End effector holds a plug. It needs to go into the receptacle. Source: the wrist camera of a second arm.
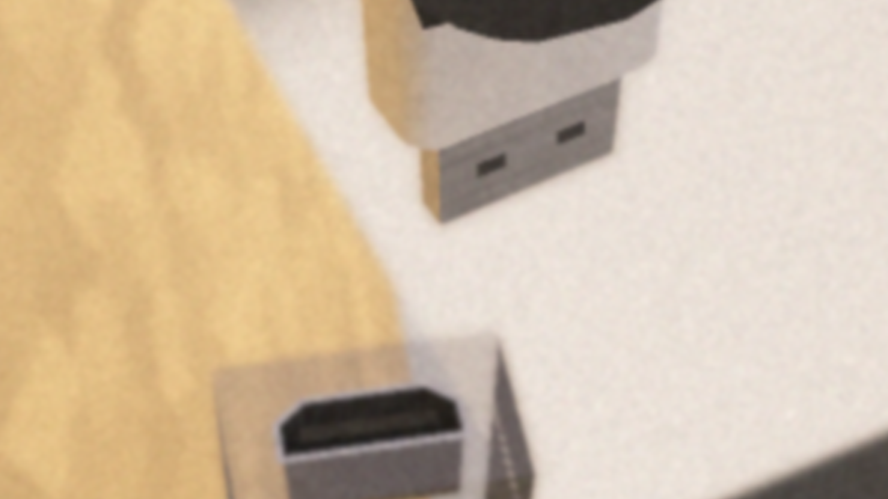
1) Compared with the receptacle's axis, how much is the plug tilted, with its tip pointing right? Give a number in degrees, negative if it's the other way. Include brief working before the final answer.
Tip at (512, 171)
10 mm back along its center line: (515, 65)
If it were straight, that would be at (520, 60)
The difference has a component of 4.4 px left
At about 15.67 px/mm, that's 4.4 / 15.67 = 0.3 mm
Its rear end leans asin(0.3 / 10) = 2° that way, so its tip points right
Final answer: 2
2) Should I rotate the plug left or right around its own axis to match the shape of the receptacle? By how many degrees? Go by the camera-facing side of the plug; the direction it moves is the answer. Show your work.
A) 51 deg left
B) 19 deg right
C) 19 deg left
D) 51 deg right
Across its tip, its midline runs from (423, 208) to (596, 136)
Matched to the receptacle, that would run from (412, 185) to (609, 158)
So it's rolled about 19° right
Final answer: C
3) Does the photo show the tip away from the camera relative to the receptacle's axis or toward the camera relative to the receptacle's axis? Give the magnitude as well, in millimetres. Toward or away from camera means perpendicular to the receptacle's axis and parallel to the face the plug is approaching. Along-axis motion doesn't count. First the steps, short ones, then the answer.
Tip at (512, 171), receptacle at (369, 419)
Gap along the axis ≈ 23.9 mm
Pushed straight in, it lands at (495, 380)
Its miss has a component of 42.5 px away from the camera
Scale that way ≈ 9.9 px/mm
Offset = 42.5 / 9.9 = 4.3 mm
Final answer: Away, 4.3 mm
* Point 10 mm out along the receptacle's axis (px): (366, 341)
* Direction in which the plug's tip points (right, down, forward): [0.06, 0.49, 0.87]
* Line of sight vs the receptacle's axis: 36 deg
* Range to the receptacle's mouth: 11.5 cm
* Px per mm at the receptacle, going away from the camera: 10.1
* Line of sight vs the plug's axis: 43 deg
